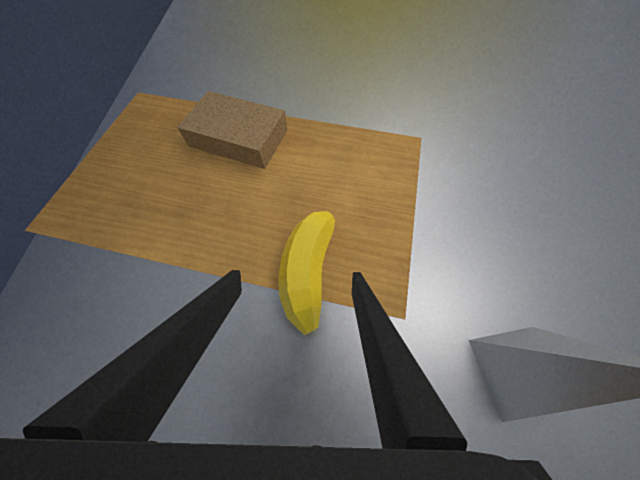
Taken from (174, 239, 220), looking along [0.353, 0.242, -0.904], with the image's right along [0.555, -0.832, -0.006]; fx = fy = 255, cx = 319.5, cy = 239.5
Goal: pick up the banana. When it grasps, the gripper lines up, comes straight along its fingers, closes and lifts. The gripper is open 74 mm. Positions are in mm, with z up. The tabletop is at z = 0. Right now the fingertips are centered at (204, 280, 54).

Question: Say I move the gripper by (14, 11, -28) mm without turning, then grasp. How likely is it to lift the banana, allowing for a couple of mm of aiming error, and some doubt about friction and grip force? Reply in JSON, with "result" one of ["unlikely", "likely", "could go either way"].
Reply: {"result": "could go either way"}

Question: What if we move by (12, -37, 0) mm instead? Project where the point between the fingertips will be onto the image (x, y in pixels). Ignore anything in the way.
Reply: (353, 297)

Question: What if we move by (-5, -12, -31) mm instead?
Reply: (308, 307)

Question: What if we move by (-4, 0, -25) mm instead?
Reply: (296, 295)

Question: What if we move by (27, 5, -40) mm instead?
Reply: (314, 267)
